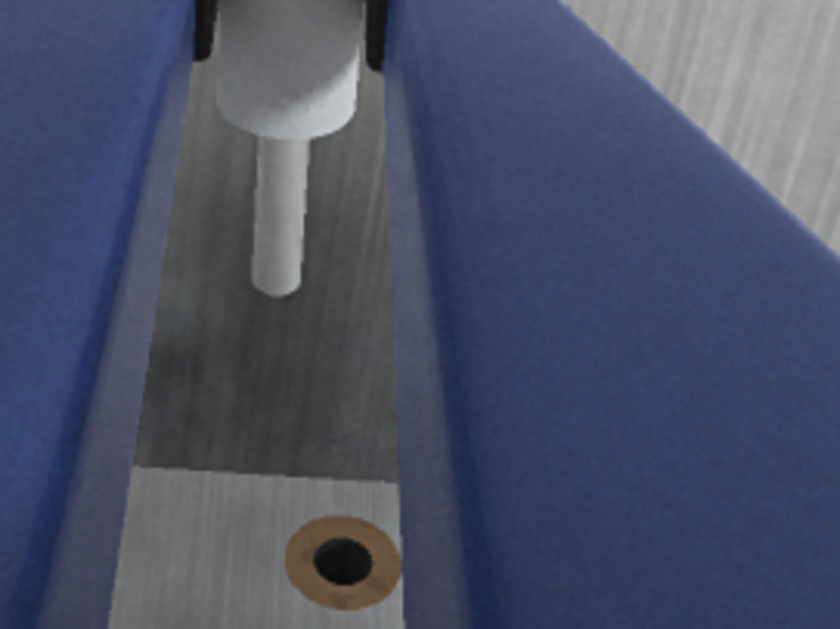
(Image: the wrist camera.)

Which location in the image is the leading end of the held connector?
[275, 285]
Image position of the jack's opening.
[342, 561]
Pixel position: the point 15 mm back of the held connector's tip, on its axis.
[284, 133]
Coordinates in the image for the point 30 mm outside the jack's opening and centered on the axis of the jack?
[372, 248]
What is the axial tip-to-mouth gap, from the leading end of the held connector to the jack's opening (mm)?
13.9
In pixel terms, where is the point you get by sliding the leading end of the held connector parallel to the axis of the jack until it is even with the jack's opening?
[267, 412]
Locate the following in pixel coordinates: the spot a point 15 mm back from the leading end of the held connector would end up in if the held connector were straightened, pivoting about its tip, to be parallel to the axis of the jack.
[285, 133]
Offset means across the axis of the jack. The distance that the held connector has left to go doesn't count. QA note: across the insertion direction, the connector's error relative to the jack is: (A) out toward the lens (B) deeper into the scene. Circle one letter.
B
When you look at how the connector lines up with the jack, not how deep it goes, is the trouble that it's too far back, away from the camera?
Yes
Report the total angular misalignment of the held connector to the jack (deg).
0.3
